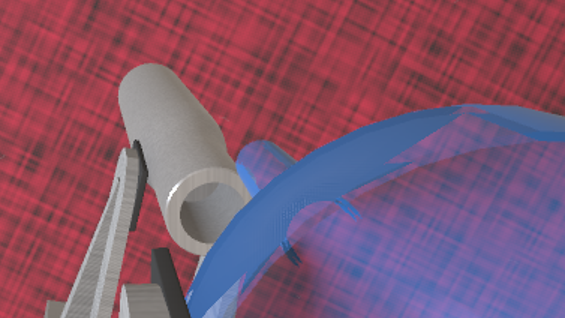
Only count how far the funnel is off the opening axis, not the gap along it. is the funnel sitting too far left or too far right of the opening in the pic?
too far right

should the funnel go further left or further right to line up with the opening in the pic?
further left

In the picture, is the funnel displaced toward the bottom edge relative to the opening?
No

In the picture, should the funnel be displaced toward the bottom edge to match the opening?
Yes
